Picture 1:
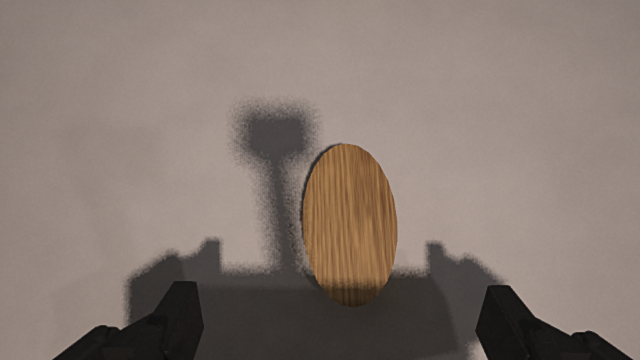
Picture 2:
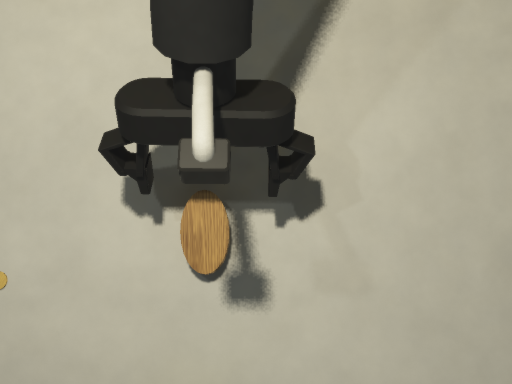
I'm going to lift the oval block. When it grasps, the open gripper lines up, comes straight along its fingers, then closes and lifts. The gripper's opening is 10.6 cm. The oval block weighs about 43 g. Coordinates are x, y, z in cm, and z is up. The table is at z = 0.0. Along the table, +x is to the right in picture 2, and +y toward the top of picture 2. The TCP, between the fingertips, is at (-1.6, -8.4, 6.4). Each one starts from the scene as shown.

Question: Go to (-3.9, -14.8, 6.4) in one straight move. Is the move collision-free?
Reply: Yes.

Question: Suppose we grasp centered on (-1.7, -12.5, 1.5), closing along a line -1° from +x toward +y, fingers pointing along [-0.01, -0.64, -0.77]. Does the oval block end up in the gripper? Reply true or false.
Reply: true

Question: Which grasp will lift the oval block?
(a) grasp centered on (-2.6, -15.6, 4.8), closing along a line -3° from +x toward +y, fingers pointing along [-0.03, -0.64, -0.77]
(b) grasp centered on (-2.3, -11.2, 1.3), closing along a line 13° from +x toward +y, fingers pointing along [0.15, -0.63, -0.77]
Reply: (b)

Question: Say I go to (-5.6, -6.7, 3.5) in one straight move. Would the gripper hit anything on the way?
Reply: No

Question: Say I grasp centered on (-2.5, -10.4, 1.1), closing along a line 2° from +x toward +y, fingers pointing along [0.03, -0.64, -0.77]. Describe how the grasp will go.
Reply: It's held firmly, and lifts cleanly.

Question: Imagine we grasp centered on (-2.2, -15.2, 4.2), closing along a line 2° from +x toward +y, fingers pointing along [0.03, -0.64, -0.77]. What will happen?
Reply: The fingers miss it, and close on air.

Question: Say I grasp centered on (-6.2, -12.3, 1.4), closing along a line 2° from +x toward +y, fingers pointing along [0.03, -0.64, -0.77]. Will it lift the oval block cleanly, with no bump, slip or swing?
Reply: No

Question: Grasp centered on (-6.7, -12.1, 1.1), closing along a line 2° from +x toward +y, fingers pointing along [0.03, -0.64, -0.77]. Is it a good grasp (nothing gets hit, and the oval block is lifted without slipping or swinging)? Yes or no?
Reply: No

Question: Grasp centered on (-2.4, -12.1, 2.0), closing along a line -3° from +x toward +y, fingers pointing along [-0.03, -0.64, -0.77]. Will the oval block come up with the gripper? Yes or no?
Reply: Yes

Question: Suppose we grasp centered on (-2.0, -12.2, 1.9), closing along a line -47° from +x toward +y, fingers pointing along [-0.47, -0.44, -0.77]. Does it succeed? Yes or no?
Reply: No

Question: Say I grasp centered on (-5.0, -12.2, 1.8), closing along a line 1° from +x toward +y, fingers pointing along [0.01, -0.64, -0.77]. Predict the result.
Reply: It's held firmly, and lifts cleanly.
